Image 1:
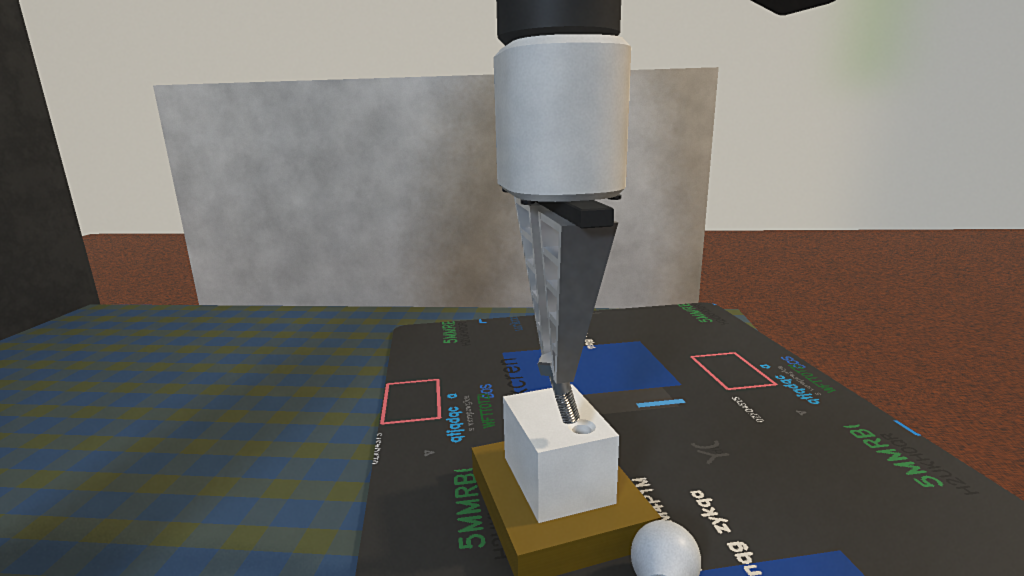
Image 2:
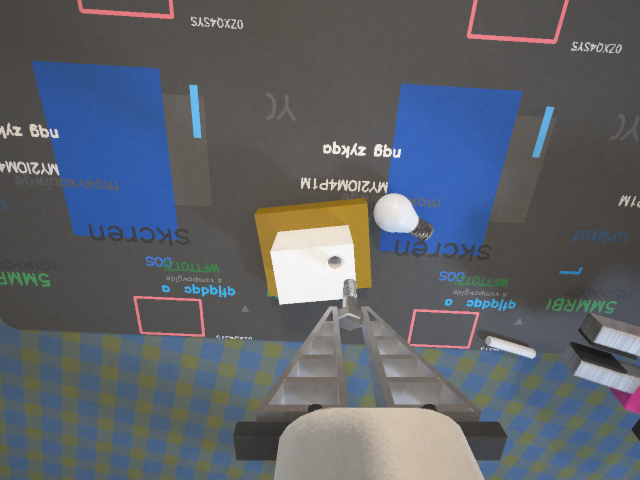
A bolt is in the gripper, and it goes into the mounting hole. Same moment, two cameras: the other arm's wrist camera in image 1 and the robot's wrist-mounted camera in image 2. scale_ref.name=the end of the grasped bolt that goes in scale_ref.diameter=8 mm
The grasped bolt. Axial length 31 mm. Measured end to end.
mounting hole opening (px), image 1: (581, 426)
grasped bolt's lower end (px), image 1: (571, 419)
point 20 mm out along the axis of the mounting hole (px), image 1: (582, 387)
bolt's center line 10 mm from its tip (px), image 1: (565, 399)
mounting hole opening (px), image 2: (334, 263)
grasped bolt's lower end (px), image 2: (349, 282)
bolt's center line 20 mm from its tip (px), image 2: (349, 307)
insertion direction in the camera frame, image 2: [0.00, -0.36, 0.93]
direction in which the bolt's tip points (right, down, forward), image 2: [0.09, -0.58, 0.81]
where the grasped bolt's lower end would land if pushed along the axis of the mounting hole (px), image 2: (348, 275)
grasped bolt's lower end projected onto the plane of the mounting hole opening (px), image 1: (571, 439)
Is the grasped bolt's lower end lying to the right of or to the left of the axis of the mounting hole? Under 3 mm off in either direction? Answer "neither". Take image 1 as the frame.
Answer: left
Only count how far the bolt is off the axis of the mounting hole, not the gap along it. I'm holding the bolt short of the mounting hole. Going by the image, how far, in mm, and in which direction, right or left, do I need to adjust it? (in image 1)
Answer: 4.7 mm, right
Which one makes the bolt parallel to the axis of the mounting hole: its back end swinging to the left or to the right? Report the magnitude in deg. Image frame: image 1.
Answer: right, 15.3°
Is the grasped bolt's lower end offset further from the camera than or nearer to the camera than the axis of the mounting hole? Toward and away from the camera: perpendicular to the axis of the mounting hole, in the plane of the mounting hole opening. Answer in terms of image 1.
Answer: nearer
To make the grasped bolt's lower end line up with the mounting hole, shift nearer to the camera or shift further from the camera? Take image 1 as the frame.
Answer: further
